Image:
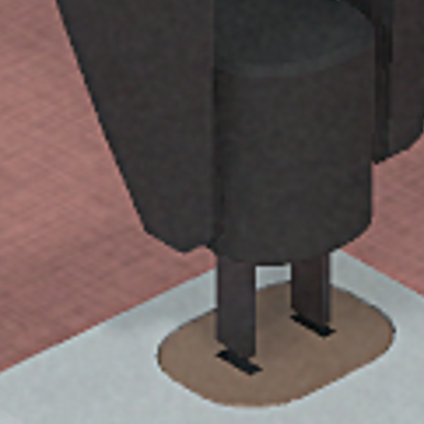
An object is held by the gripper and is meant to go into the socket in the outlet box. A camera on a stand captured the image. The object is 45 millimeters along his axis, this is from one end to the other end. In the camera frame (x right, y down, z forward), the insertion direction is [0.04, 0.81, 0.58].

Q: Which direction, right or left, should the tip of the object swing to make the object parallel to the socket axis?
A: right
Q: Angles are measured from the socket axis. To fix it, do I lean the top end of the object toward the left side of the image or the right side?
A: Left side
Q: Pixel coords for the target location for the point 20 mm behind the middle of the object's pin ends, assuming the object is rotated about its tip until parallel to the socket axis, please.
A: (266, 201)
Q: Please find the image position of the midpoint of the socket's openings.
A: (276, 343)
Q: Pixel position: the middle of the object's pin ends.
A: (273, 334)
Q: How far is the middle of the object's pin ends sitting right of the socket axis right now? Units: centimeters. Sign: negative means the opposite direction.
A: 0.0
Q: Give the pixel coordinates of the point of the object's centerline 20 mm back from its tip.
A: (273, 198)
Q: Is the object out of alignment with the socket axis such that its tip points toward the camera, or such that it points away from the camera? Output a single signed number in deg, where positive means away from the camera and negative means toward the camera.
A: -2
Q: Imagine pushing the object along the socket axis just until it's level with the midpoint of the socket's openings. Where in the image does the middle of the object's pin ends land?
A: (274, 343)
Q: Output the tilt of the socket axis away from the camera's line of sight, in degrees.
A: 57°
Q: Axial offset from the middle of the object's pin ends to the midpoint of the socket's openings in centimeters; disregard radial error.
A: 0.1 cm
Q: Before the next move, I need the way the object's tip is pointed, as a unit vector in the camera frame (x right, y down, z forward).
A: [-0.01, 0.84, 0.55]
